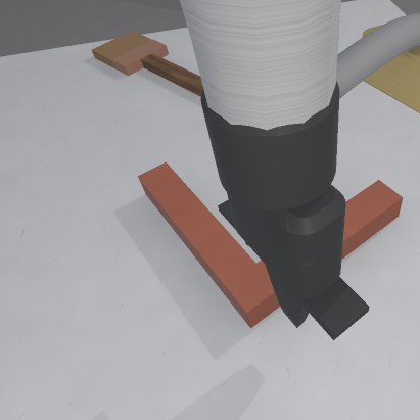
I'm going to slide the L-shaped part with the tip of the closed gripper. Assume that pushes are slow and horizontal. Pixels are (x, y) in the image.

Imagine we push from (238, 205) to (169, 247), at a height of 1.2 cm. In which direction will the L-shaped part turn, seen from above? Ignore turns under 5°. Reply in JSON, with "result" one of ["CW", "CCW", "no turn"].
{"result": "CCW"}
